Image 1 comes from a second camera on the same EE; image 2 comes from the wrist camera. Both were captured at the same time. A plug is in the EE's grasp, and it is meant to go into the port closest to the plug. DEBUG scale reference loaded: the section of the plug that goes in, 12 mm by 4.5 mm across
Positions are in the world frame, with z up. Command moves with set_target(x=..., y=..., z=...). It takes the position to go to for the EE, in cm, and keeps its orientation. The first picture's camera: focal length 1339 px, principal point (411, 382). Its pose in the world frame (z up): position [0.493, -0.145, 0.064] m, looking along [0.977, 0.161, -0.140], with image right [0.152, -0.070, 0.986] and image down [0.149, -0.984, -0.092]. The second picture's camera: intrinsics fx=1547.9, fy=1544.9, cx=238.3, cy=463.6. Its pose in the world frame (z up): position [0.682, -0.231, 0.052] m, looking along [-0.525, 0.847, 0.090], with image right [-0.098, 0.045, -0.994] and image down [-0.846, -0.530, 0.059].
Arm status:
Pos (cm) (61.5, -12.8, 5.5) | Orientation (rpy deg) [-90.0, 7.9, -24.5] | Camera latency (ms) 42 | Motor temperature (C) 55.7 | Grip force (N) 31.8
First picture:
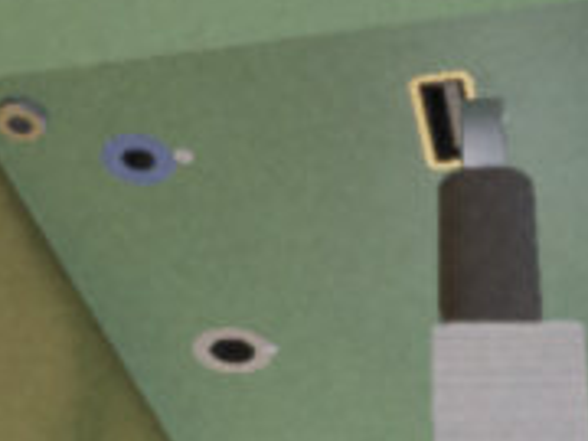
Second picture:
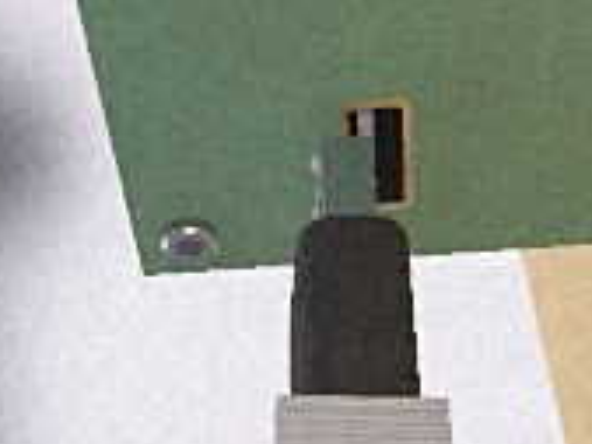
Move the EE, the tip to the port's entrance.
set_target(x=61.6, y=-12.5, z=5.2)
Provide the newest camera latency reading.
42 ms
